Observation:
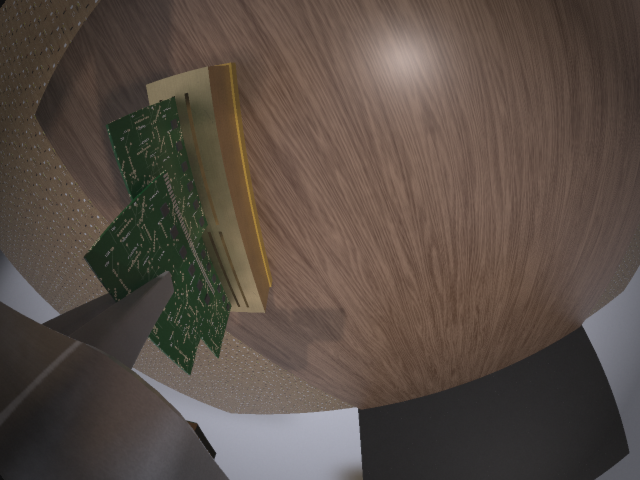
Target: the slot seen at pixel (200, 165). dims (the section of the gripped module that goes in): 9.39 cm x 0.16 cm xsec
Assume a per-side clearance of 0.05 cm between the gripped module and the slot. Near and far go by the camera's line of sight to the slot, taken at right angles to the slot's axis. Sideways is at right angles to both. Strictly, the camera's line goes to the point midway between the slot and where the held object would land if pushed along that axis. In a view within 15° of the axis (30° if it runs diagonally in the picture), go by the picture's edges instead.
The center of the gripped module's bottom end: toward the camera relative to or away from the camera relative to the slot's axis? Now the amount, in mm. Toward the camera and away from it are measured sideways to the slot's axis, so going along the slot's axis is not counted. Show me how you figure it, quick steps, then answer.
Leading end at (191, 241), slot at (200, 165)
Gap along the axis ≈ 35.0 mm
Pushed straight in, it lands at (210, 209)
Its miss has a component of 29.0 px away from the camera
Scale that way ≈ 1.2 px/mm
Offset = 29.0 / 1.2 = 24.2 mm
So: away, 24.2 mm

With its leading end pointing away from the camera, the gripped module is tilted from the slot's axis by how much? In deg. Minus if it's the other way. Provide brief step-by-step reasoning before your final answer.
If it were straight, the gripped module would be seen about 48° from end-on
It's seen about 48° from end-on
Its tail end leans 48 - 48 = 0°
So: 0

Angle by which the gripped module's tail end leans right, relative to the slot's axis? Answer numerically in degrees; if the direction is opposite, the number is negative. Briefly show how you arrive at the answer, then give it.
Leading end at (191, 241)
20 mm back along its center line: (178, 265)
If it were straight, that would be at (178, 265)
The difference has a component of 0.1 px left
At about 1.77 px/mm, that's 0.1 / 1.77 = 0.1 mm
Its tail end leans asin(0.1 / 20) = 0° that way
So: 0

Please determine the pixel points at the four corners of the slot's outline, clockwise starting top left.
(184, 95), (188, 94), (219, 223), (215, 223)

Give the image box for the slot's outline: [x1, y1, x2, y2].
[184, 94, 219, 223]

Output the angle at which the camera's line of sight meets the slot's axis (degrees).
34°

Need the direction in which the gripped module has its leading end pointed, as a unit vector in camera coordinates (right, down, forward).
[-0.01, -0.64, 0.77]

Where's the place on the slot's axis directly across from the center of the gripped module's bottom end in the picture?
(175, 191)
